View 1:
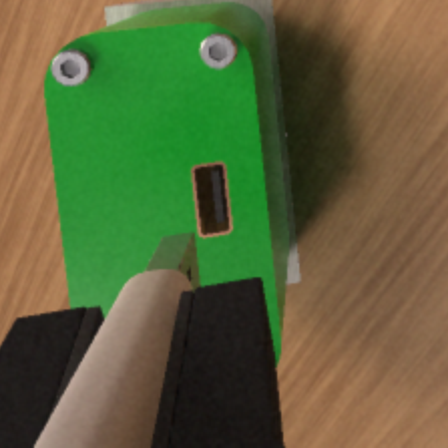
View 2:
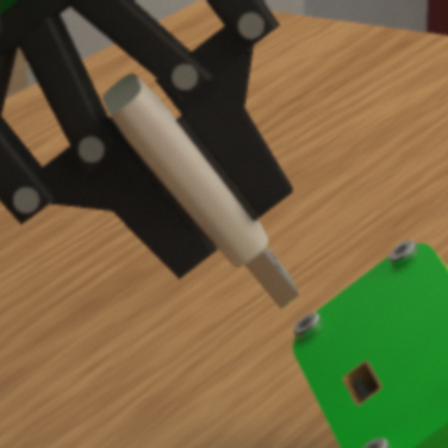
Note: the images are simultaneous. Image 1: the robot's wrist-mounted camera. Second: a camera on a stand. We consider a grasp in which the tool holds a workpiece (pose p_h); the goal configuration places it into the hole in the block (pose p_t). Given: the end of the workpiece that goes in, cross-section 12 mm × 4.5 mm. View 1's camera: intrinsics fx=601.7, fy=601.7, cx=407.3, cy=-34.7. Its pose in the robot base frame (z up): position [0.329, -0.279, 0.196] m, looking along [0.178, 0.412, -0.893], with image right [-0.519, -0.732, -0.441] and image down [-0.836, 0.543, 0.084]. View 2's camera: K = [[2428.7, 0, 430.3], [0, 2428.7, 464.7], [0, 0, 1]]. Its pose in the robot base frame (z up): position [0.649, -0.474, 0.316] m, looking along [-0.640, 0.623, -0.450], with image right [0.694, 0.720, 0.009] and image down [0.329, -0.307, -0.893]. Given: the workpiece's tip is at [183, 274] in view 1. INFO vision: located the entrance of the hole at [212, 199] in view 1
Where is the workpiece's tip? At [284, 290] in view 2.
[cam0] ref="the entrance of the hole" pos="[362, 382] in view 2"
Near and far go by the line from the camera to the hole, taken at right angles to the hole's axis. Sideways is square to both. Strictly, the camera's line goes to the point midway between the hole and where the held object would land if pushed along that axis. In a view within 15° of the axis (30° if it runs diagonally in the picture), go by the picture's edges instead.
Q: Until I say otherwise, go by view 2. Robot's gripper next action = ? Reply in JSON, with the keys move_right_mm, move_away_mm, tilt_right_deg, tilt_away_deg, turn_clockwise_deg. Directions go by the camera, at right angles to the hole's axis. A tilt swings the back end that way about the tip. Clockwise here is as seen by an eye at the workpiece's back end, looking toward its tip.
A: {"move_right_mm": 0.2, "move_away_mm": 0.1, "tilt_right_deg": 0, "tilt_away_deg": 0, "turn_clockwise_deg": 0}
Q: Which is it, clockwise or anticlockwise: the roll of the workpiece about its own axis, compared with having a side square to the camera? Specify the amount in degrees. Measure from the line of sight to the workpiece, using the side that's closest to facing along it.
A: Clockwise, 5°
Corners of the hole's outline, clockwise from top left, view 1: [193, 168], [222, 163], [230, 230], [201, 235]
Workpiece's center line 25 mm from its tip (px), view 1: [129, 409]
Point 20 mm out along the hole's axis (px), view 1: [190, 254]
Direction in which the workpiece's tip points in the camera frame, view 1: [-0.15, -0.03, 0.99]
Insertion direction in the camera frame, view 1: [-0.15, -0.03, 0.99]
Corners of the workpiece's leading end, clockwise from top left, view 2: [269, 285], [287, 271], [300, 295], [281, 309]
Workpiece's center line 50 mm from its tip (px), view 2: [122, 93]
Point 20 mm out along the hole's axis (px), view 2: [302, 310]
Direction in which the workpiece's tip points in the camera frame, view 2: [0.55, 0.67, 0.50]
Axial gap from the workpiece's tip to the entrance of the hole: 26 mm
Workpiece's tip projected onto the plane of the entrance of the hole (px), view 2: [361, 383]
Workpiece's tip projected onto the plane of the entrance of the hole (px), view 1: [213, 198]
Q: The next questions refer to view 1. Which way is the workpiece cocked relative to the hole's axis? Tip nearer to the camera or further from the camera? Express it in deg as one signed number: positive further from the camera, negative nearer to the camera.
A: 0
